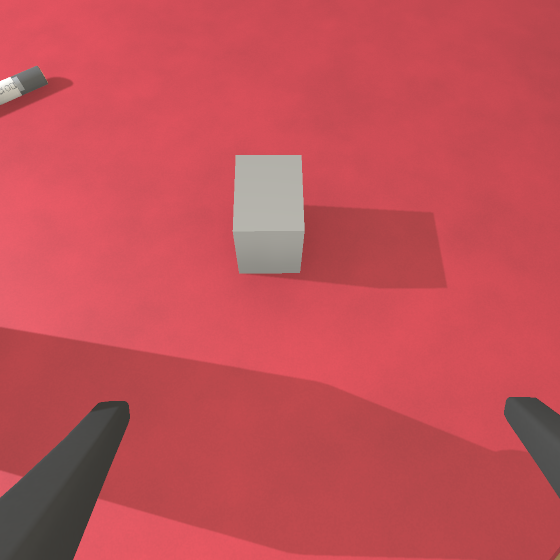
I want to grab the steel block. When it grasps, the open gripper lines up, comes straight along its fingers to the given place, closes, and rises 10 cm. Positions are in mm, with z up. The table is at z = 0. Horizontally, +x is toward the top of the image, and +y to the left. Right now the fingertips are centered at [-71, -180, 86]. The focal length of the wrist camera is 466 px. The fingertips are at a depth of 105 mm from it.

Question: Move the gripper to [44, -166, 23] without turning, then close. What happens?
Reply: It's held firmly, and lifts cleanly.

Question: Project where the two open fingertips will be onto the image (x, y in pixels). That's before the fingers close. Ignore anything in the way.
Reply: [173, 177] and [359, 176]

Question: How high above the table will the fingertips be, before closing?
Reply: 23 mm

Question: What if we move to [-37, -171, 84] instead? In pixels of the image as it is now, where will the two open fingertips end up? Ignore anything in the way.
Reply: [114, 278] and [437, 276]
